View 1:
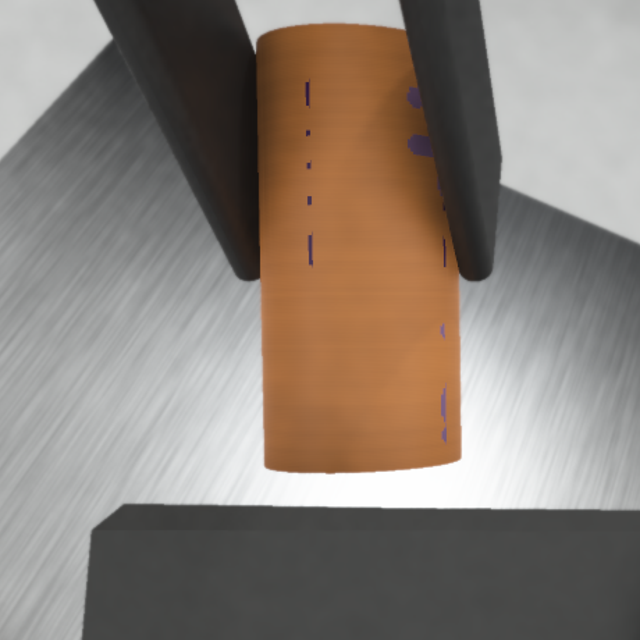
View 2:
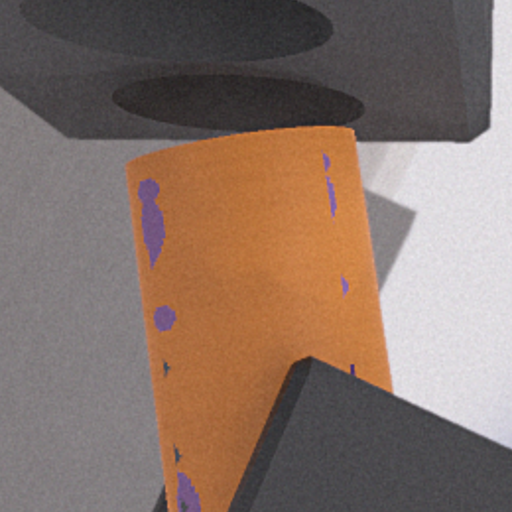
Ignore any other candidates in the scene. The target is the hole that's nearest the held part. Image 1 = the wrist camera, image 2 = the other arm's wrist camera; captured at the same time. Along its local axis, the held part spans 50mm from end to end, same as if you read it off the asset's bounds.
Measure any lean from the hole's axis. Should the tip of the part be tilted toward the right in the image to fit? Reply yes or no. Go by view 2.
yes
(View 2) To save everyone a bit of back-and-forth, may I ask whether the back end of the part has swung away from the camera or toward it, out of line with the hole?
Away
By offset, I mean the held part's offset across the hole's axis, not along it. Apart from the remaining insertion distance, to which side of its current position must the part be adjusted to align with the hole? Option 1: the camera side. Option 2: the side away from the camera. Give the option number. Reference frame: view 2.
2
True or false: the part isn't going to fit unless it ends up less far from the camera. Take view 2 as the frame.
False
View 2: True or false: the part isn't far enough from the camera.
True
